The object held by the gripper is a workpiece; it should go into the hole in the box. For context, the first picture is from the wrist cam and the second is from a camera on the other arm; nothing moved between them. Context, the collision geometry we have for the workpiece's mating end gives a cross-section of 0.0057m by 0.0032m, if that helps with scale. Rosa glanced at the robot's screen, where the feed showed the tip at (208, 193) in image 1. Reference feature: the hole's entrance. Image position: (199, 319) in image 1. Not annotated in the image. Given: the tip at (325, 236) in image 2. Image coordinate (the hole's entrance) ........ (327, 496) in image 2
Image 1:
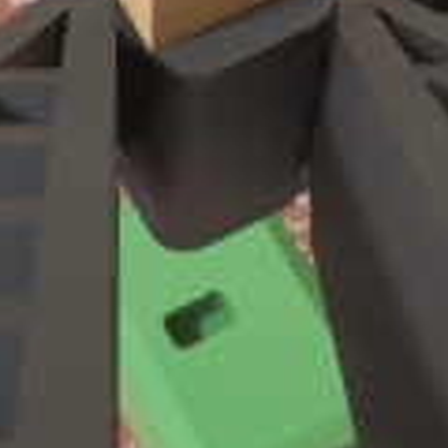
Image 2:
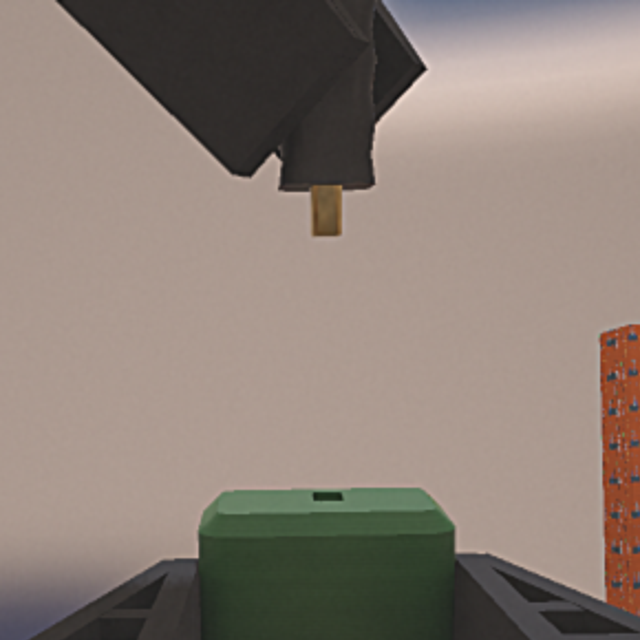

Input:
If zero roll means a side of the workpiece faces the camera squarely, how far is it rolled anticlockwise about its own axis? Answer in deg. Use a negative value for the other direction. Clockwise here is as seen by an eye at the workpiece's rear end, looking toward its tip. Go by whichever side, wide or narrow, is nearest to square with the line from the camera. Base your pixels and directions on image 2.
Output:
3

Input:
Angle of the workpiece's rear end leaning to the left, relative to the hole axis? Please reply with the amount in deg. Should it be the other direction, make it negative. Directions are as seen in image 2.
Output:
0

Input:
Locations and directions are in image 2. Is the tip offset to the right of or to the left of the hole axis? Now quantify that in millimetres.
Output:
0 mm

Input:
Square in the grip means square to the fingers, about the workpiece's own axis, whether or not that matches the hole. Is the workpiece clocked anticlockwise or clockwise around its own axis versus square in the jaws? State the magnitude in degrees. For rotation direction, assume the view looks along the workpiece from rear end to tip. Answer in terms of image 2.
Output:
27° anticlockwise

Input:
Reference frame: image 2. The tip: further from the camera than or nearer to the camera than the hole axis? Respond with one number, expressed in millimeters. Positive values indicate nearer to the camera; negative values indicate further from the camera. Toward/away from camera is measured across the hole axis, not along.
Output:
0
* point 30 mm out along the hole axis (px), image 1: (208, 185)
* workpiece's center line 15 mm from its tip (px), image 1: (215, 106)
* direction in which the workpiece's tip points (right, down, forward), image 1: [0.01, 0.49, 0.87]
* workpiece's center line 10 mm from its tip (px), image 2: (325, 138)
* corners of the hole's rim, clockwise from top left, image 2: (311, 492), (341, 491), (344, 501), (313, 501)
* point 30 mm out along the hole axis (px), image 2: (325, 221)
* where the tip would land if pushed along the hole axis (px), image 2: (327, 496)
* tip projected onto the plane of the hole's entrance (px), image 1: (199, 319)
